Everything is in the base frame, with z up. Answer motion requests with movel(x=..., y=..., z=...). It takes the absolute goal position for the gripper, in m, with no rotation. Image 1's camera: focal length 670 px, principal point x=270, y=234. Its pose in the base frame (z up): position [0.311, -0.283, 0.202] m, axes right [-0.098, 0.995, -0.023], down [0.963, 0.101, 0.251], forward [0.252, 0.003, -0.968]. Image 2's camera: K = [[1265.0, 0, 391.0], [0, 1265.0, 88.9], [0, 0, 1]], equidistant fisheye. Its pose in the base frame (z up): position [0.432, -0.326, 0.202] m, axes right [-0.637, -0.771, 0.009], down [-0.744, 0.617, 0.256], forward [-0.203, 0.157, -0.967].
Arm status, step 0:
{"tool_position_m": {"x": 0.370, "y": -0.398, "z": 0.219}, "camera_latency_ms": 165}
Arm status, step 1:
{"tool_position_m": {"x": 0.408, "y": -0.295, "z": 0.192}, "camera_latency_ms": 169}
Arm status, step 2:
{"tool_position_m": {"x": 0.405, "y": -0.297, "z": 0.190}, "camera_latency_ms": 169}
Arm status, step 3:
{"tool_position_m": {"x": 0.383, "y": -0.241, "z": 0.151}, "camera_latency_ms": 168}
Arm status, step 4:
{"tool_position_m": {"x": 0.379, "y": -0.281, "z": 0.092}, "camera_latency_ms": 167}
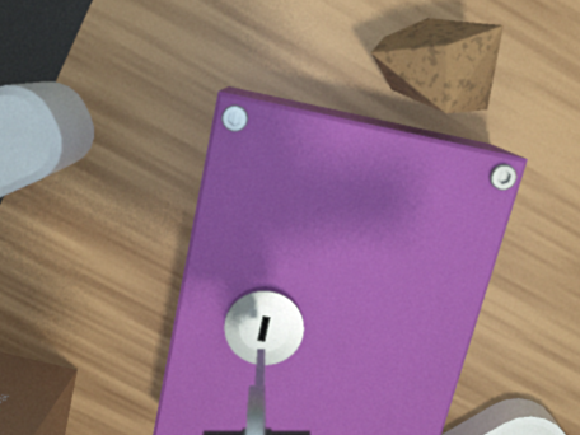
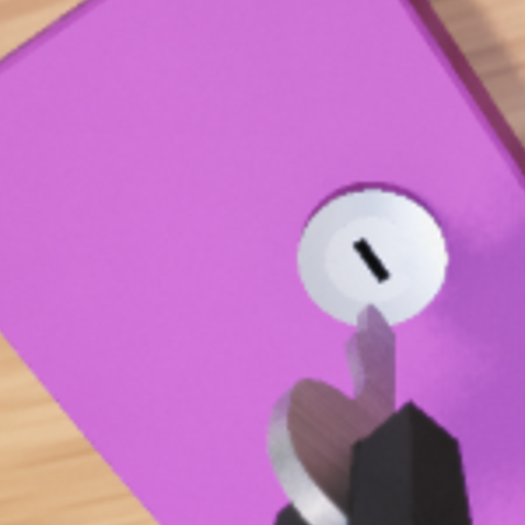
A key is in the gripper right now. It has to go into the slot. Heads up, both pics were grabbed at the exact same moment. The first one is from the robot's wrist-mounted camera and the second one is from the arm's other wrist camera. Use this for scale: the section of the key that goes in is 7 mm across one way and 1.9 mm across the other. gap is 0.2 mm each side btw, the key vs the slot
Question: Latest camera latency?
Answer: 167 ms

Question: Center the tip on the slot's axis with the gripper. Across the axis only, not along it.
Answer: movel(x=0.379, y=-0.281, z=0.092)
